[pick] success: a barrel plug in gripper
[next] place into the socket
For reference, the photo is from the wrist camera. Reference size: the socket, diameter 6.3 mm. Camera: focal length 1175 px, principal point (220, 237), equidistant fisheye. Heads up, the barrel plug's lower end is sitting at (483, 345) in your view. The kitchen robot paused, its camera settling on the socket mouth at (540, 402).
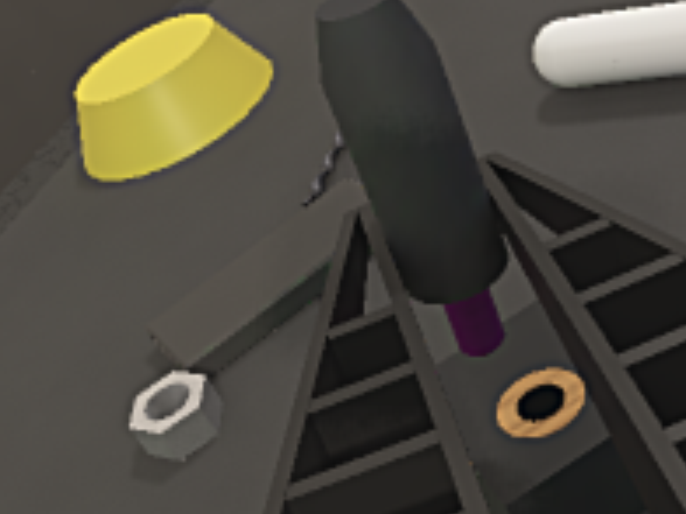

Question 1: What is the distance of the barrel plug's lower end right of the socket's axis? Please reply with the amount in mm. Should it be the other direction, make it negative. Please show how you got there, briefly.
Tip at (483, 345), socket at (540, 402)
Gap along the axis ≈ 12.2 mm
Pushed straight in, it lands at (517, 417)
Its miss has a component of 27.5 px left
Scale that way ≈ 8.39 px/mm
Offset = 27.5 / 8.39 = 3.3 mm
So: -3.3

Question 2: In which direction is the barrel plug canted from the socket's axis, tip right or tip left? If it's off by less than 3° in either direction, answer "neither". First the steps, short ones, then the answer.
Tip at (483, 345)
30 mm back along its center line: (399, 120)
If it were straight, that would be at (380, 130)
The difference has a component of 22.3 px right
At about 10.02 px/mm, that's 22.3 / 10.02 = 2.2 mm
Its top leans asin(2.2 / 30) = 4° that way, so its tip points left
So: Left

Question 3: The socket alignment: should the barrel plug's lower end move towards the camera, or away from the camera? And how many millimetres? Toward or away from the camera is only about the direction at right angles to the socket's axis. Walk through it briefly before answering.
Tip at (483, 345), socket at (540, 402)
Gap along the axis ≈ 12.2 mm
Pushed straight in, it lands at (517, 417)
Its miss has a component of 3.4 px towards the camera
Scale that way ≈ 5.62 px/mm
Offset = 3.4 / 5.62 = 0.6 mm
So: 0.6 mm away

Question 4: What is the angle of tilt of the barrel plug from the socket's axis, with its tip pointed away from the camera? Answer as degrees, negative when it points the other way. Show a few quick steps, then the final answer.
If it were straight, the barrel plug would be seen about 51° from end-on
It's seen about 52° from end-on
Its top leans 52 - 51 = 1° away from the camera, so its tip points towards the camera
So: -1

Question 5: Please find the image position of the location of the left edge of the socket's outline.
(516, 413)

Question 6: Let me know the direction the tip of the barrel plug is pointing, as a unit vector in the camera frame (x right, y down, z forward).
[0.39, 0.79, 0.47]

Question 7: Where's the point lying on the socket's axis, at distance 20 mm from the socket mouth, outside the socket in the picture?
(485, 278)
